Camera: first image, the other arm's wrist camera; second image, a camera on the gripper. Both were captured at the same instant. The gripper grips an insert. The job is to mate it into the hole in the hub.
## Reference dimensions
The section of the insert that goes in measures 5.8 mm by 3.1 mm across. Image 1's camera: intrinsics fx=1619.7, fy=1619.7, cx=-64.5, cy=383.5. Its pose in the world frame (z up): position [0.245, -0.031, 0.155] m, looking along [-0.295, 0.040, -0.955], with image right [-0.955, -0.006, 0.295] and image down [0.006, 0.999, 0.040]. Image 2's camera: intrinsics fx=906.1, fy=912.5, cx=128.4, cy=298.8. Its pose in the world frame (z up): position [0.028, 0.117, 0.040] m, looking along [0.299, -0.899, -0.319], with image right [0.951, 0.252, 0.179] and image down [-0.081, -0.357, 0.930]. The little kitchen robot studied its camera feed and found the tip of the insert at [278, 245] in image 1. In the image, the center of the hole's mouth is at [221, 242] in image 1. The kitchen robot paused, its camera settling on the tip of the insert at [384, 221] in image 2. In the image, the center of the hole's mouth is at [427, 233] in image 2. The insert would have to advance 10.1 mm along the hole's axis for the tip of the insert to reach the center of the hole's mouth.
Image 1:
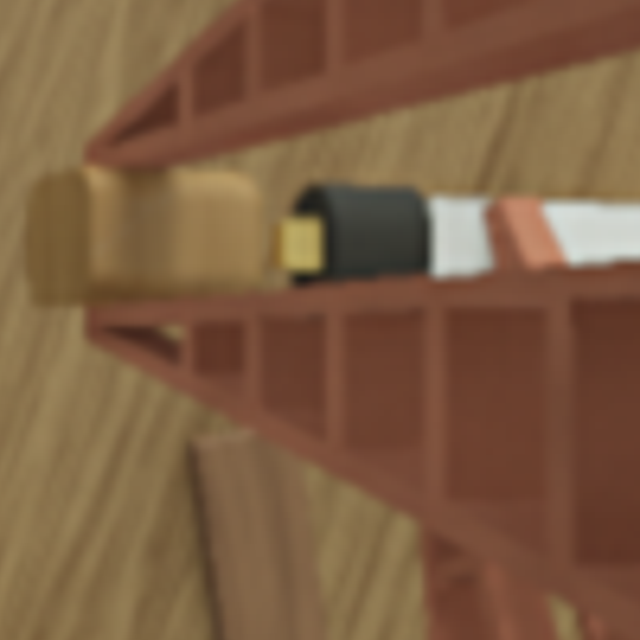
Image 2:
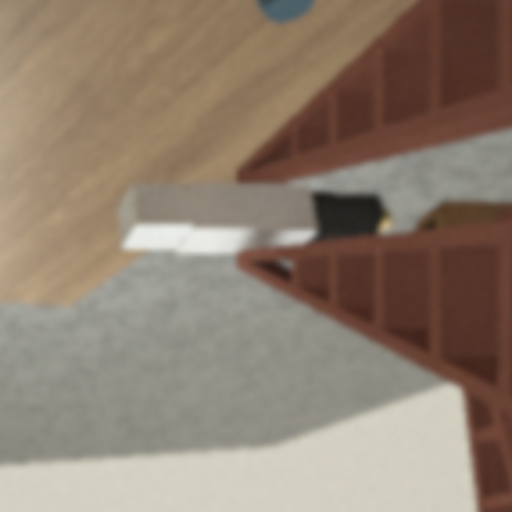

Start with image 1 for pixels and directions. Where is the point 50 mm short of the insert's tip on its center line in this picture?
[586, 253]
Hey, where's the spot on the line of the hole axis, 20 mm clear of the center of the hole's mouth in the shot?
[357, 246]
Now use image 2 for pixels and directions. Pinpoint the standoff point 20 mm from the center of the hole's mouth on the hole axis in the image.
[346, 231]
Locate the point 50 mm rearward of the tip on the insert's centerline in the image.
[168, 217]
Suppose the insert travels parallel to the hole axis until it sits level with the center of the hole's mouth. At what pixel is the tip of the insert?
[425, 222]
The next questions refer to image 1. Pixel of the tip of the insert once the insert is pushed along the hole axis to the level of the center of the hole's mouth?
[210, 243]
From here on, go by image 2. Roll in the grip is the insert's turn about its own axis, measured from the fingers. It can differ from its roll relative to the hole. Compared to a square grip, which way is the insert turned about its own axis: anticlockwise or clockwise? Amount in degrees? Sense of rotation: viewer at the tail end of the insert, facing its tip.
Unclear from this view: probably between 11° anticlockwise and 46° anticlockwise. I'd look again from closer, or from another side.
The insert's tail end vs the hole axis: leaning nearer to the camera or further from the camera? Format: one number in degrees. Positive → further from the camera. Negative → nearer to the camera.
0
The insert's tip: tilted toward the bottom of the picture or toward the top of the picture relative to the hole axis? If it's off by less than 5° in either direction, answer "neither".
neither
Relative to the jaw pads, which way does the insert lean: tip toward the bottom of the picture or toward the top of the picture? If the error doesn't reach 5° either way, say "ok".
ok
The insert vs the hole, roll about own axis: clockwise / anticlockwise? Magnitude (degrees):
Unclear from this view: somewhere between 28° clockwise and 8° anticlockwise. A closer look or another angle would help.
